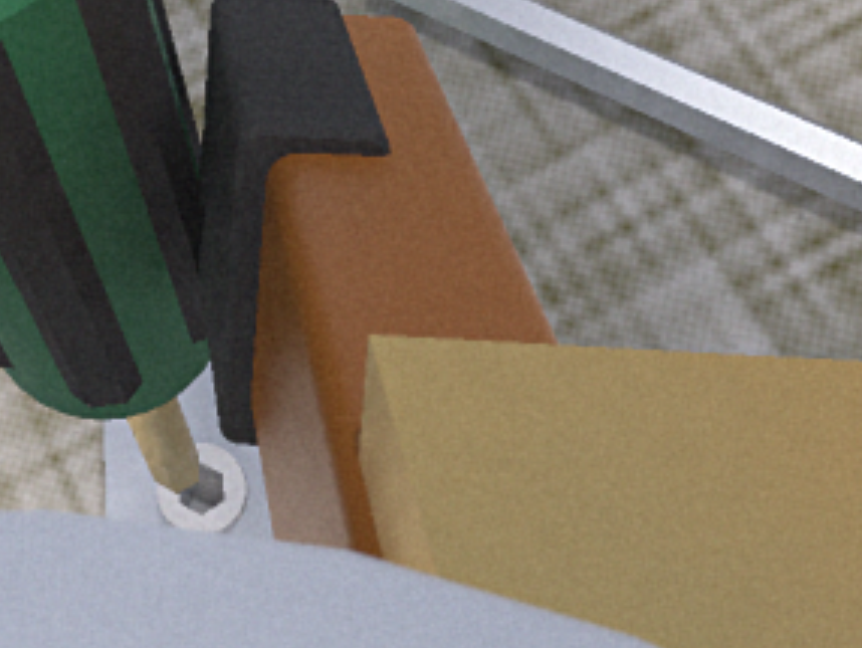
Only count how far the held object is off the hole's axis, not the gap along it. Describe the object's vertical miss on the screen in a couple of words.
Too far down
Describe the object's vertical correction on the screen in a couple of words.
Move it up
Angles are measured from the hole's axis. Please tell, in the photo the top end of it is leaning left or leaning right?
right
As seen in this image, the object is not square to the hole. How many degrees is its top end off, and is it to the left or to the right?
5 degrees, to the right
